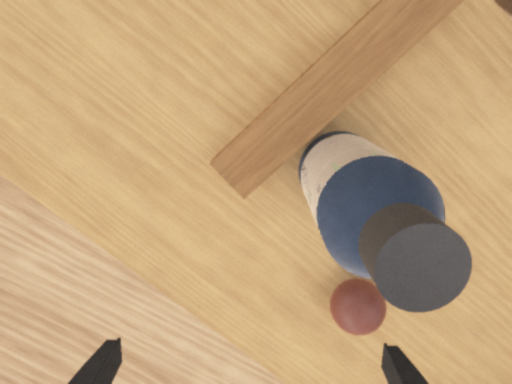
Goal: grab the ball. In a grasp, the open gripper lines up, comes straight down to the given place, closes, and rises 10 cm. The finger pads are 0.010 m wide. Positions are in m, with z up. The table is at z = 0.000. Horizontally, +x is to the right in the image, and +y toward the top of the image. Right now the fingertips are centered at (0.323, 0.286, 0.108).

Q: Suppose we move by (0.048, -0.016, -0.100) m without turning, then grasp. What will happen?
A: A finger catches its edge, and pushes it aside.

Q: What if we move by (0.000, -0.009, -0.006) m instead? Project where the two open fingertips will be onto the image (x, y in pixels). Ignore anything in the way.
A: (128, 360) and (376, 365)

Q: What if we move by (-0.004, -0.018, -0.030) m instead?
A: (135, 343) and (351, 348)

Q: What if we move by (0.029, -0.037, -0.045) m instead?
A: (213, 358) and (408, 362)

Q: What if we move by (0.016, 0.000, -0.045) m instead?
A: (183, 291) and (388, 295)
